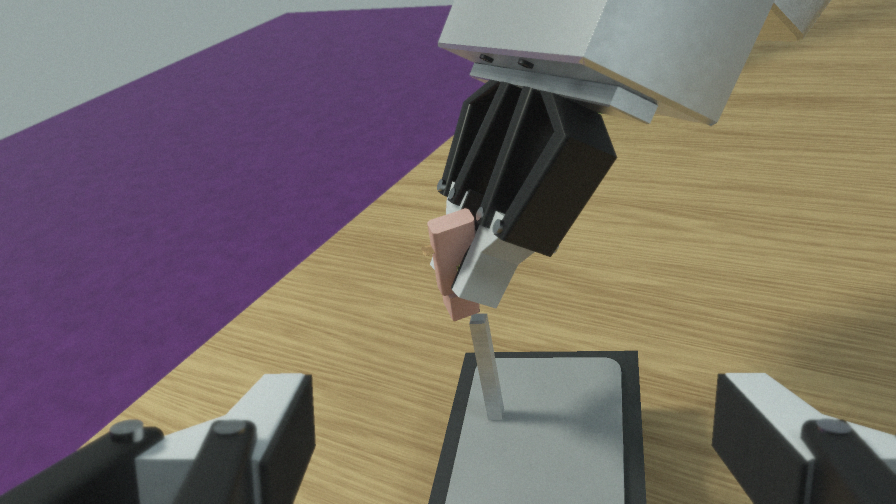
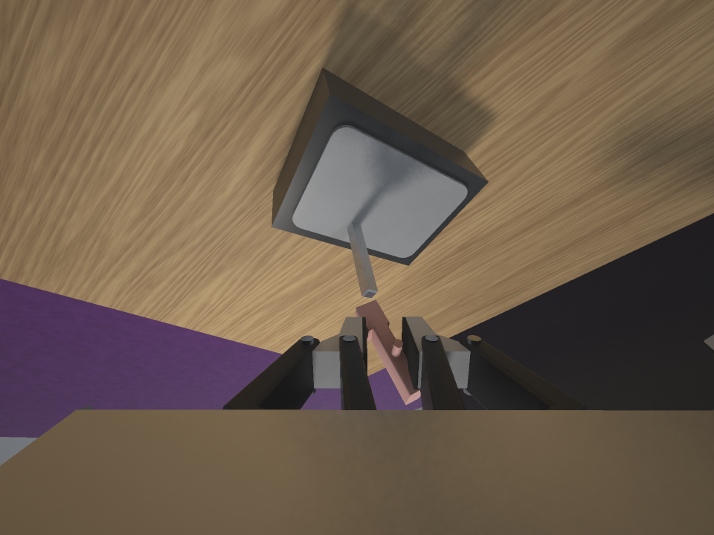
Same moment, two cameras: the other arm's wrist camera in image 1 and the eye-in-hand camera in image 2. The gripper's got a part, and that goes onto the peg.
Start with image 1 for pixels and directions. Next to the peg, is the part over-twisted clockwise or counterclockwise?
counterclockwise

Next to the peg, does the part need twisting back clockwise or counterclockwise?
clockwise

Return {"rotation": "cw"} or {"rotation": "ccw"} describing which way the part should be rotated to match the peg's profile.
{"rotation": "cw"}

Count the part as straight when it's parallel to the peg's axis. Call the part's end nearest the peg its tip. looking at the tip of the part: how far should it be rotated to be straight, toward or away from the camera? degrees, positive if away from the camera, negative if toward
-15°

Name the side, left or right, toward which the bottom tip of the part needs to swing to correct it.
right

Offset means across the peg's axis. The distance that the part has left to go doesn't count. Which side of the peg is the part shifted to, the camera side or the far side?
The far side, 1.7 mm.

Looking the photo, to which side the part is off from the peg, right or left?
Left

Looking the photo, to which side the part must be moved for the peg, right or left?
Right

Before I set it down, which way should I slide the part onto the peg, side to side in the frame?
Right
